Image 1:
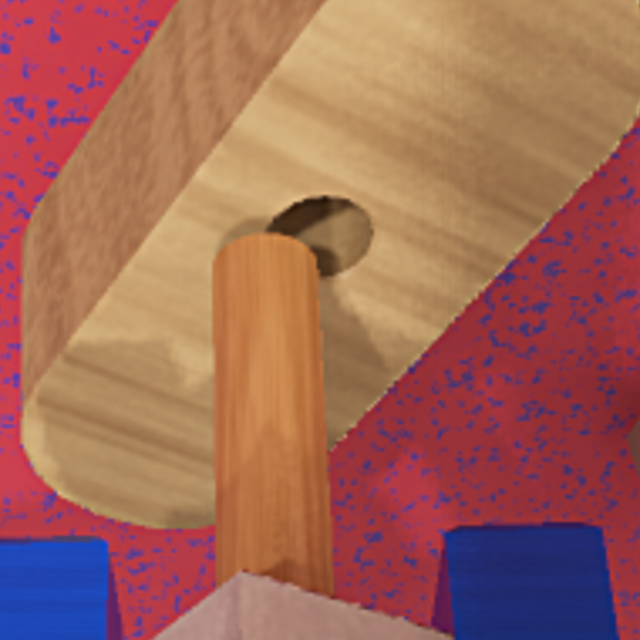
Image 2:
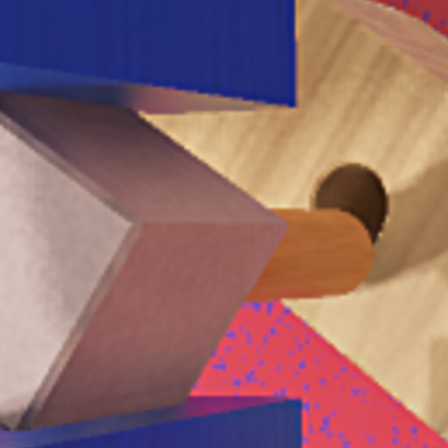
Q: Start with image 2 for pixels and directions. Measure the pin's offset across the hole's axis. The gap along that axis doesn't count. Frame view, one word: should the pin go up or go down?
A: up

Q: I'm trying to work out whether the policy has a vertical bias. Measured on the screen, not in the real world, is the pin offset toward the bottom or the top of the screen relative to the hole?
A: Bottom

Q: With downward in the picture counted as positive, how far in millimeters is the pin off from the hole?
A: +4 mm

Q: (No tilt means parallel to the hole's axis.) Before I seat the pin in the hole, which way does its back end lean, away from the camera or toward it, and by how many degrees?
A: Toward the camera, by 9 degrees.

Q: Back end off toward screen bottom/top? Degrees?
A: Toward screen bottom, 3°
